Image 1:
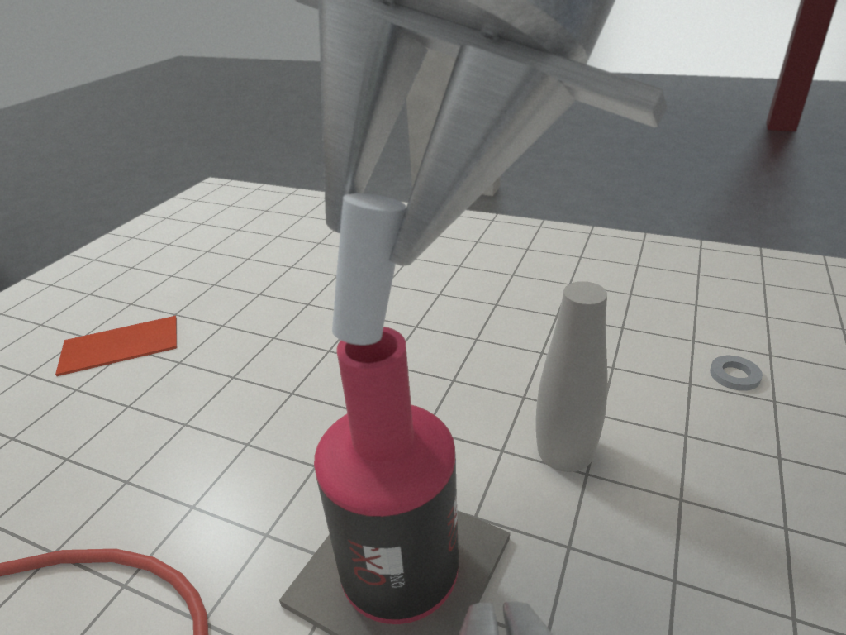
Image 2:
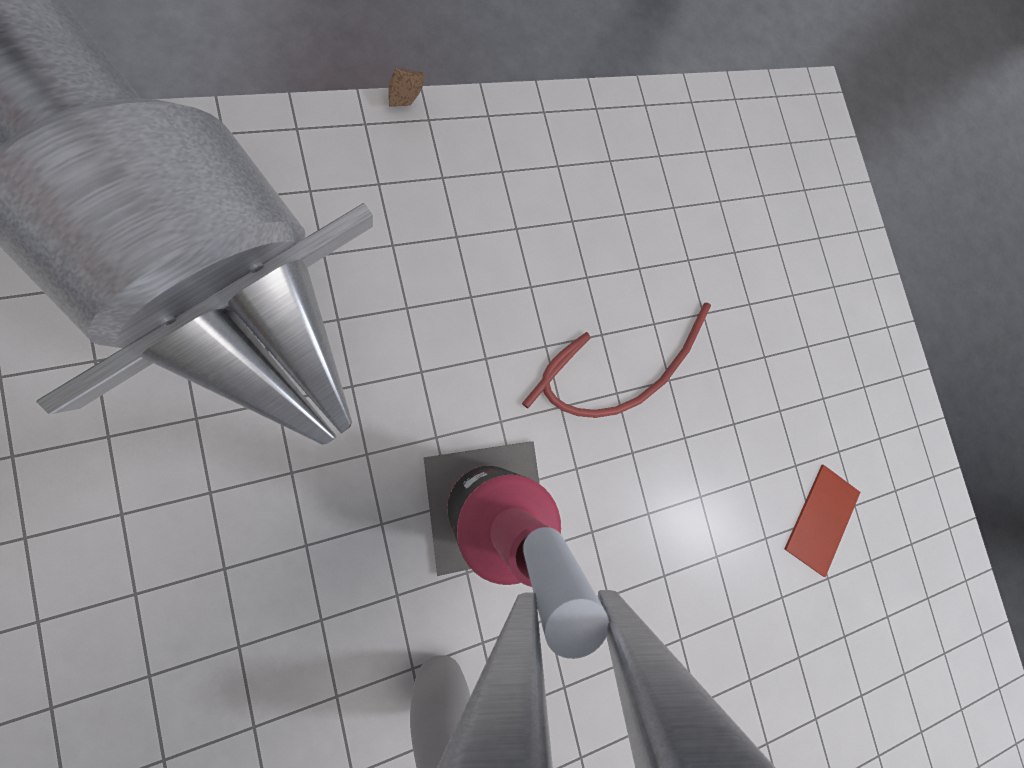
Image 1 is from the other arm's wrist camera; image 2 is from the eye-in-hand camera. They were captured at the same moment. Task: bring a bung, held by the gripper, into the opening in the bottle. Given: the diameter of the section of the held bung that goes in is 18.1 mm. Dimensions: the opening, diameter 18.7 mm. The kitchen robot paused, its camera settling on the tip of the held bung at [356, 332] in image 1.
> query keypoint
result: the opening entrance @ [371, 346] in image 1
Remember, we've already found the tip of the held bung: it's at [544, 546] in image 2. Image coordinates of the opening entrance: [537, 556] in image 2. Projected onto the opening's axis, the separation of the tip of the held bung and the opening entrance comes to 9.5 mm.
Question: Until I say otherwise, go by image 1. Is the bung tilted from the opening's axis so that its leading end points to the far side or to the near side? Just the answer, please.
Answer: Near side
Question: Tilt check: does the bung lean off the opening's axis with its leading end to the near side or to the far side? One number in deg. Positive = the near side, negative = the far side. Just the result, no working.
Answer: +8.7
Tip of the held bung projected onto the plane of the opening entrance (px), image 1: [360, 355]
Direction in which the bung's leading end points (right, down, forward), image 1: [-0.17, 0.90, 0.40]
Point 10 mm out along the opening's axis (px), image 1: [368, 322]
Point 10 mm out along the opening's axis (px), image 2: [544, 563]
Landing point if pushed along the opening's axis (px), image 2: [537, 541]
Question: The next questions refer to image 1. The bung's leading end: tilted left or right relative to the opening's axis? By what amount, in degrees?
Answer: 14.1° left
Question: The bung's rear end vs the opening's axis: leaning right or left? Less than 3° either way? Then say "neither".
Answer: Right
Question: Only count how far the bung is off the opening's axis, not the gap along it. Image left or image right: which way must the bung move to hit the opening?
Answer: Image right
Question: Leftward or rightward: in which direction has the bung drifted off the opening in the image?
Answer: Leftward
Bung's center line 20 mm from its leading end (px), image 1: [364, 277]
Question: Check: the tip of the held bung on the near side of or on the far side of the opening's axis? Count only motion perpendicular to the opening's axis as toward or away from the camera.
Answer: Near side
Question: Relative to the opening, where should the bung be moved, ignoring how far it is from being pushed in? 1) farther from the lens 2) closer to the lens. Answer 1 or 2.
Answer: 1
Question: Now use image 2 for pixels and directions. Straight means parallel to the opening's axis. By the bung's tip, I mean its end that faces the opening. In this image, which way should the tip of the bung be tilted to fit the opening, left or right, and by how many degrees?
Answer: Left, 3.6 degrees
